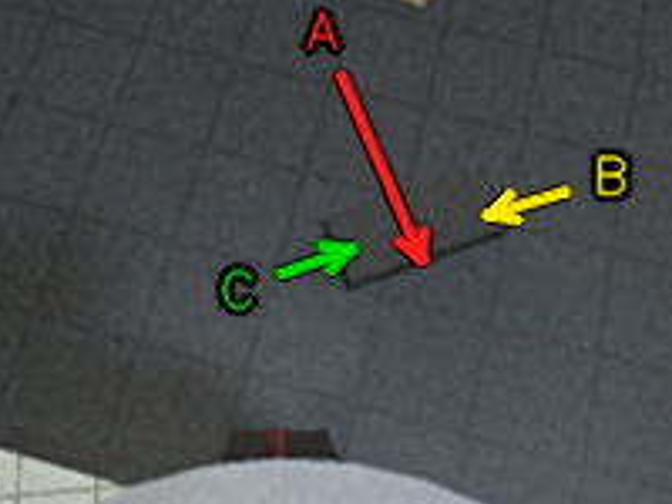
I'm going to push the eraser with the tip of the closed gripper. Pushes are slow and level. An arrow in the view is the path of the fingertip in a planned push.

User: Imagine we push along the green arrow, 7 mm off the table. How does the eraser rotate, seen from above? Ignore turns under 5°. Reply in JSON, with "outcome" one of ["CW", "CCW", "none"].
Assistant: {"outcome": "none"}
